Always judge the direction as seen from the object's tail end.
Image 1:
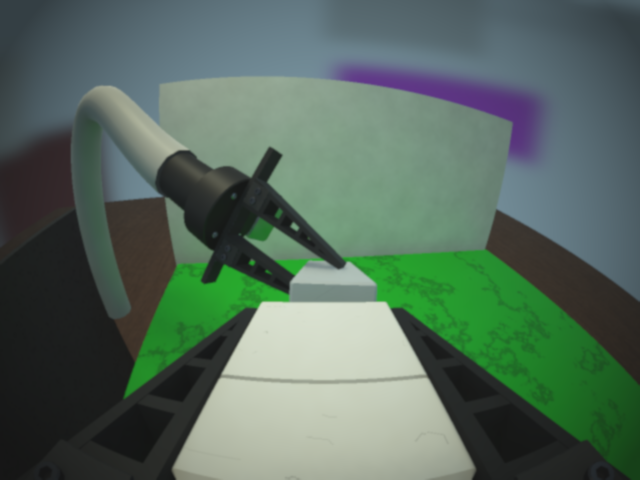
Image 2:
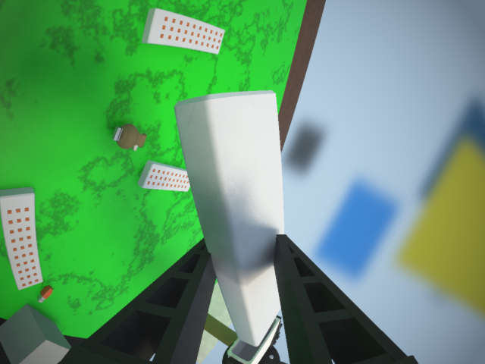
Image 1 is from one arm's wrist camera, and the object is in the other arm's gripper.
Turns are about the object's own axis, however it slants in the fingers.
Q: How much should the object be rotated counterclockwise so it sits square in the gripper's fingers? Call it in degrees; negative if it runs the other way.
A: +29
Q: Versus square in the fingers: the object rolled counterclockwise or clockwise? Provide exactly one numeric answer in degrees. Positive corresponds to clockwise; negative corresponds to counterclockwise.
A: +29
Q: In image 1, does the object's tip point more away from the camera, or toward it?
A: toward
